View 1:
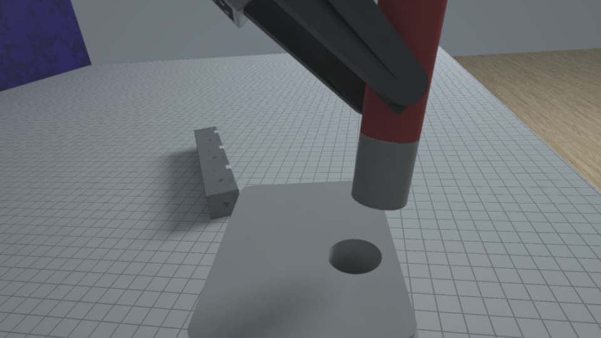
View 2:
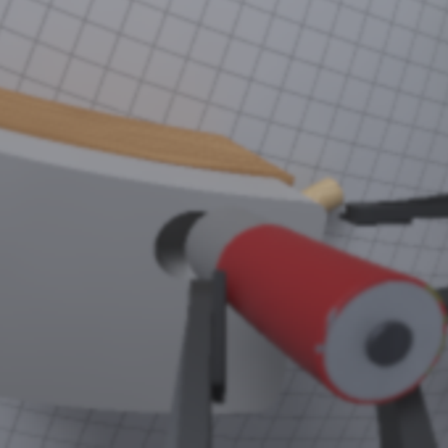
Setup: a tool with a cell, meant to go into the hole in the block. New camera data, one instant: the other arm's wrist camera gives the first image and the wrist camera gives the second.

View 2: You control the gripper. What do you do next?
Tilt the cell's rear end 3.2° to the right and 9.7° toward the bottom of the picture, pivoting on its tip. Move the cell 1 mm to the left and 9 mm toward the bottom of the picture. Then slide it straight in.

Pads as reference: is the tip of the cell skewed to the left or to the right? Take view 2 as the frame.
Left
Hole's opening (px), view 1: (354, 255)
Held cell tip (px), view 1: (378, 198)
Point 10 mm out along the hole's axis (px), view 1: (354, 232)
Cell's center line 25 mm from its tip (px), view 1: (390, 125)
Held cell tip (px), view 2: (228, 247)
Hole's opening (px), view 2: (192, 246)
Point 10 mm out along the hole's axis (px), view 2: (206, 261)
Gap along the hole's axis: 23 mm
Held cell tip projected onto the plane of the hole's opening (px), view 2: (195, 214)
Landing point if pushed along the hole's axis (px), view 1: (377, 252)
